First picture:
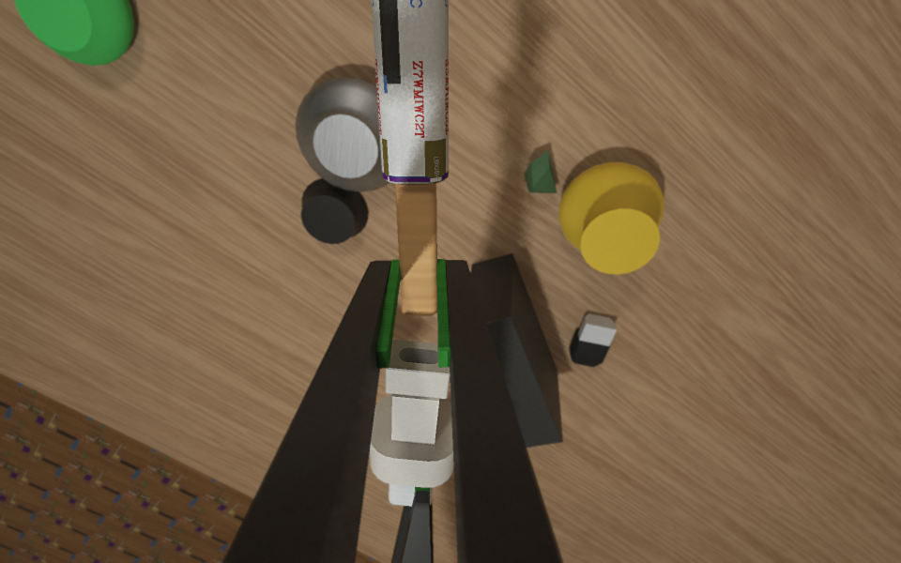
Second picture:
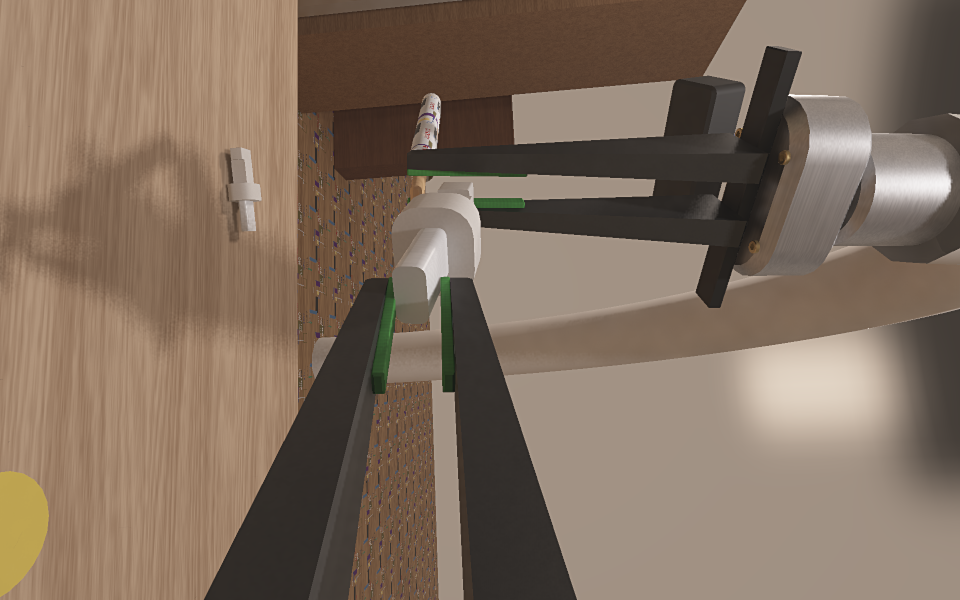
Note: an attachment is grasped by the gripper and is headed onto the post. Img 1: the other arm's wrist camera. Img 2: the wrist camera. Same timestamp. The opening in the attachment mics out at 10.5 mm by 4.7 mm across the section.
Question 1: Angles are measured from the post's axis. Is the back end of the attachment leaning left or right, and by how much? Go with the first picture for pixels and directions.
Left, 4°
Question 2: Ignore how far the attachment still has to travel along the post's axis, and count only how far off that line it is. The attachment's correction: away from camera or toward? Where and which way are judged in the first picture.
Away from the camera.
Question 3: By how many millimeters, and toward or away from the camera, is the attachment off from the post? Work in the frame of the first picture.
14.4 mm toward the camera.
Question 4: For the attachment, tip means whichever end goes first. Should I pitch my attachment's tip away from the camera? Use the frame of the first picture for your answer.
Yes.
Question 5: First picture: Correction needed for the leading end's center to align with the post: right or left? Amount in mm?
Right, 0.4 mm
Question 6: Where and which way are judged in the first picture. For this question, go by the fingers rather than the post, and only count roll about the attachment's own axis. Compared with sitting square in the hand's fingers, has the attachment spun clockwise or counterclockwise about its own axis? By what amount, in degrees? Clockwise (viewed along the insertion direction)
Counterclockwise, 3 deg
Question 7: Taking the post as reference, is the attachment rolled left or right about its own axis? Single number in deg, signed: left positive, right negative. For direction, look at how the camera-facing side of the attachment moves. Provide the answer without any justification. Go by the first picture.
+3
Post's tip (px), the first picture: (419, 313)
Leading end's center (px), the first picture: (419, 355)
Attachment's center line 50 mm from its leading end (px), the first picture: (412, 464)
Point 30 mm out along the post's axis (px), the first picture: (422, 396)
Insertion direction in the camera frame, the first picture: [0.00, -0.87, -0.50]
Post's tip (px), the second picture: (416, 200)
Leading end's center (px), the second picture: (458, 205)
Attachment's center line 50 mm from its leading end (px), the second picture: (427, 263)
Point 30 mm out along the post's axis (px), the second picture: (409, 238)
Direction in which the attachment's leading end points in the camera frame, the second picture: [0.12, -0.44, 0.89]
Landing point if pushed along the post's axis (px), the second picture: (458, 202)
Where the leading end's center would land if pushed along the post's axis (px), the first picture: (419, 346)
